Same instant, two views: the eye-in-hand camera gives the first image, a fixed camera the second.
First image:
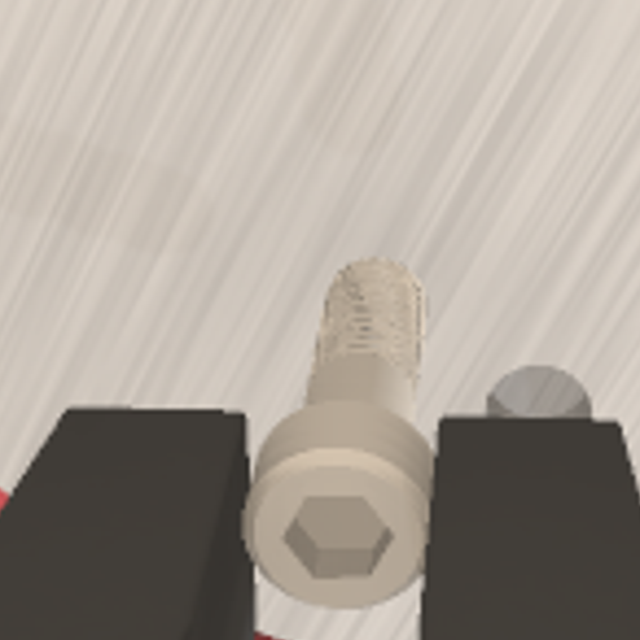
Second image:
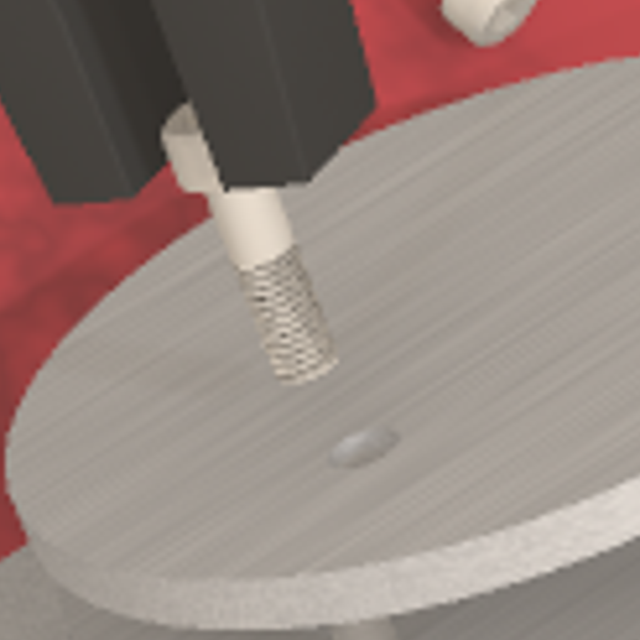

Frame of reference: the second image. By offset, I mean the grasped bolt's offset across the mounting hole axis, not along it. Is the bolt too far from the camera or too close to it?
Too far from the camera, by 13 mm.
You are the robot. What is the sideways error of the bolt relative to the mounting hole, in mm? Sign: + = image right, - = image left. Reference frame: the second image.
-2 mm
